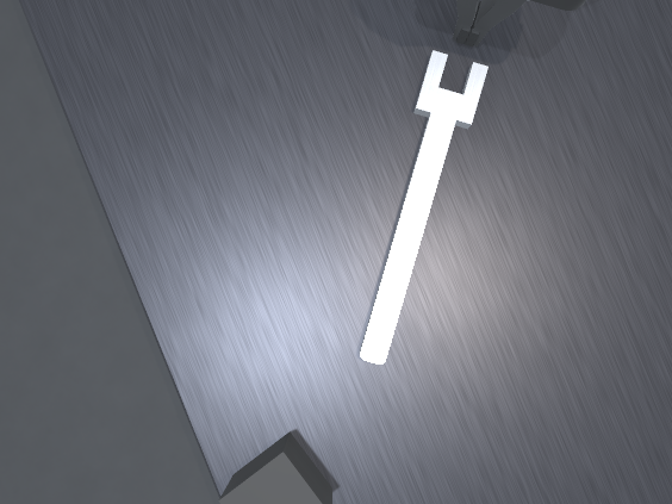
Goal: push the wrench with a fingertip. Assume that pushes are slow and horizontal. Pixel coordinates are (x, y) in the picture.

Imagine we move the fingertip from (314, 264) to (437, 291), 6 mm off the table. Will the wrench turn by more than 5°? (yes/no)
yes
